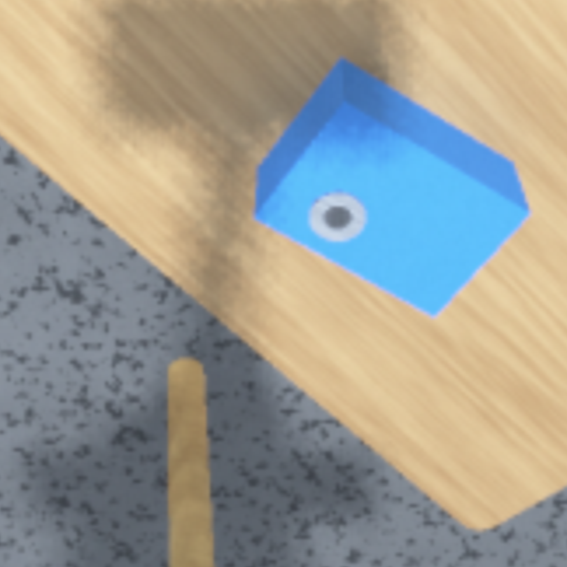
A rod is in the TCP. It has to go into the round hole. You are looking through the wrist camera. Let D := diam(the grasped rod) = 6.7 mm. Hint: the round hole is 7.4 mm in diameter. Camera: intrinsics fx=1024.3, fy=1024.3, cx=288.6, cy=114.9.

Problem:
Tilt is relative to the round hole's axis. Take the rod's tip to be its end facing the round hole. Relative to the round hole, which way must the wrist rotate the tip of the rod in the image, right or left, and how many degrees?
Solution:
Right, 7 degrees
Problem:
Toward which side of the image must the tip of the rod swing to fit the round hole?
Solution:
Right
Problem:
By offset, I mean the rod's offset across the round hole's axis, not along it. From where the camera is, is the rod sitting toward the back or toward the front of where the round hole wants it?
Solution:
front
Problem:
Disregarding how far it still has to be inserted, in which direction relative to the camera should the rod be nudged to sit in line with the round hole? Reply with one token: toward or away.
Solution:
away
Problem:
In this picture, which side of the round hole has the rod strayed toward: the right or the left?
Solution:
It has strayed toward the left.
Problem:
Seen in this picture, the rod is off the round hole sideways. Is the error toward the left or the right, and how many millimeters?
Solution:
Toward the left, 31 mm
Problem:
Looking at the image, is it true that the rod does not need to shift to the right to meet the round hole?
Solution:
No
